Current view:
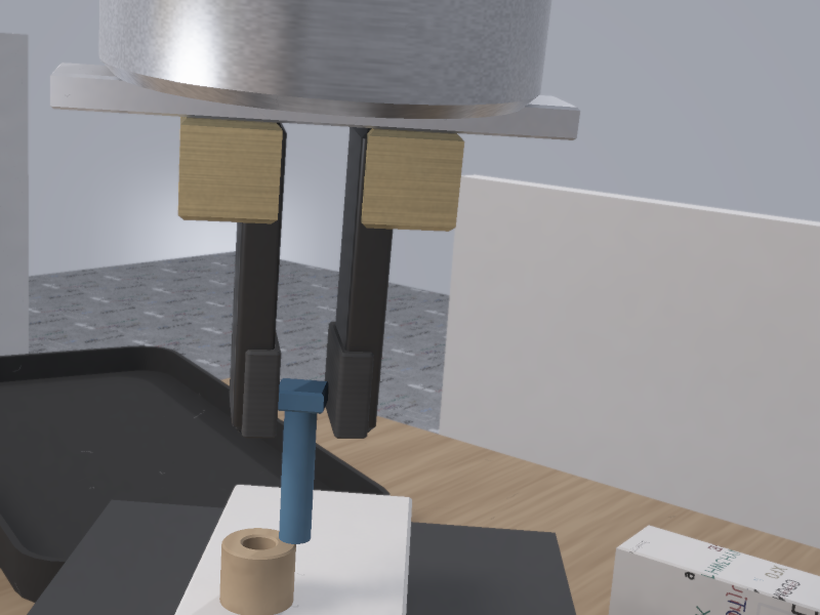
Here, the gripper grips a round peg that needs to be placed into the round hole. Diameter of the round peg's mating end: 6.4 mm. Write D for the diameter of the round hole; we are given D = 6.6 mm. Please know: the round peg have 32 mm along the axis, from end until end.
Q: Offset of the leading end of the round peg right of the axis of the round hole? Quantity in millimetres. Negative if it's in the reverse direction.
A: 7.0

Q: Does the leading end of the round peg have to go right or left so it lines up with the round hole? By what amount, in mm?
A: left, 7.0 mm

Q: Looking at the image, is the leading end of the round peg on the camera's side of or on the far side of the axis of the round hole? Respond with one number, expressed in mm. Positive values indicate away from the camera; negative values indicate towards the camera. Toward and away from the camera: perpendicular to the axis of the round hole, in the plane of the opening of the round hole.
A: 2.2

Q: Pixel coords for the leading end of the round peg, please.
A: [294, 537]

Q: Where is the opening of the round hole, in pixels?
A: [259, 542]

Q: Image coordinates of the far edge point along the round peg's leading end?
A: [294, 531]

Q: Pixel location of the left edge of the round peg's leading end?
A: [278, 537]

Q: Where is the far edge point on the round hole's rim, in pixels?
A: [259, 535]

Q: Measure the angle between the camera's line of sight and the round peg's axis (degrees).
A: 67°

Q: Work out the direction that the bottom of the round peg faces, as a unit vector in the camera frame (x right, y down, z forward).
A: [-0.07, 0.97, 0.21]

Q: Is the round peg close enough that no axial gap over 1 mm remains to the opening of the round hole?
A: yes

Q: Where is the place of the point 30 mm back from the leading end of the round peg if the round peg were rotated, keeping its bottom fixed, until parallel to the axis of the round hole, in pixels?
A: [302, 393]

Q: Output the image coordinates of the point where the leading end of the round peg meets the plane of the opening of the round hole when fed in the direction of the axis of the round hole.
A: [294, 538]

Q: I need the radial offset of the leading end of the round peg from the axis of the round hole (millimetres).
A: 7.3 mm
